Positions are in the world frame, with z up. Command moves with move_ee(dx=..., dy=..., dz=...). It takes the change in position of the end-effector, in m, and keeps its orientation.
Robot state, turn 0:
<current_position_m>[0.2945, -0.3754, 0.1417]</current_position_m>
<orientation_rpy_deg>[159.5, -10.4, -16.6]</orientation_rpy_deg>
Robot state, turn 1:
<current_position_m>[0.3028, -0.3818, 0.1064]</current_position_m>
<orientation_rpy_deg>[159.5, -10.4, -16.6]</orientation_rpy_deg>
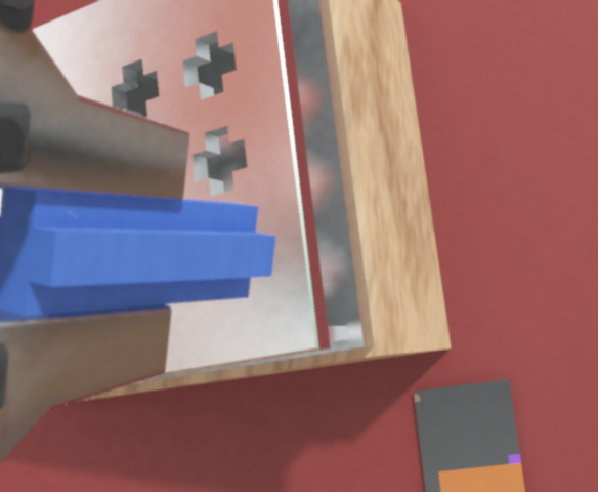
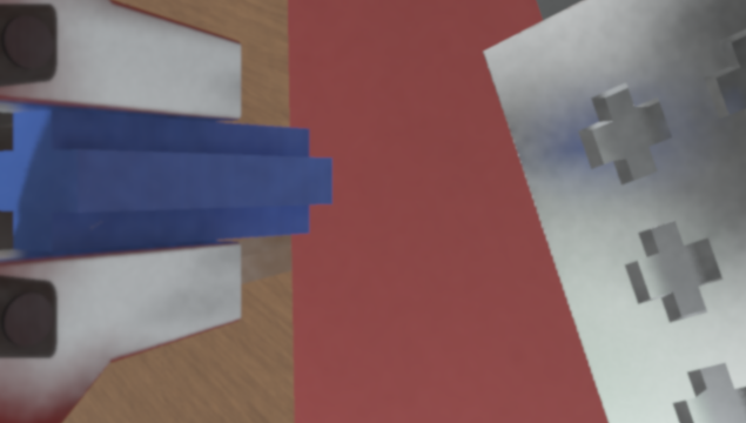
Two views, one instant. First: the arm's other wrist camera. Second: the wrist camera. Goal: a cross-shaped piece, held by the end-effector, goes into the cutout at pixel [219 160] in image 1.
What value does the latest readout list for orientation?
[159.5, -10.4, -16.6]

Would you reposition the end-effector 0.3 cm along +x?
move_ee(dx=0.0030, dy=0.0000, dz=0.0000)

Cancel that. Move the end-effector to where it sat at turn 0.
move_ee(dx=-0.0083, dy=0.0064, dz=0.0353)
